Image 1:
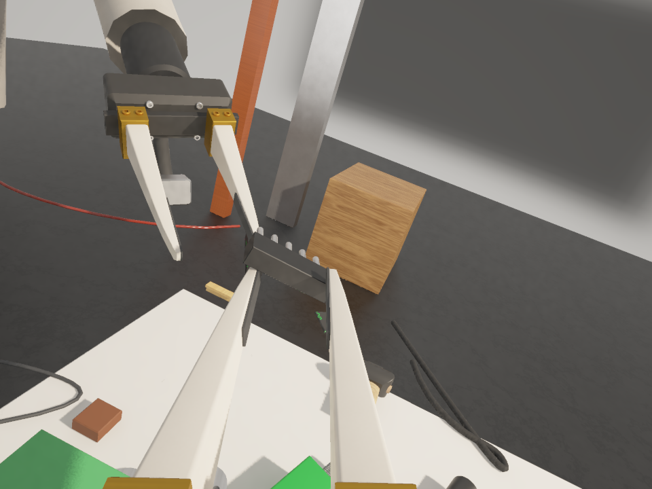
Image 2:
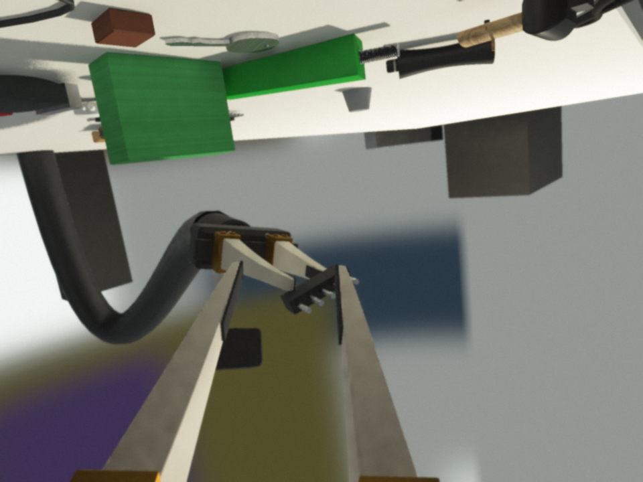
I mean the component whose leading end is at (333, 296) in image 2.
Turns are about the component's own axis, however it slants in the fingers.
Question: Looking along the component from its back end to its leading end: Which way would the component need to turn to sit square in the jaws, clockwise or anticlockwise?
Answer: Anticlockwise
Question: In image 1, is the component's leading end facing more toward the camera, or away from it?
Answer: Away
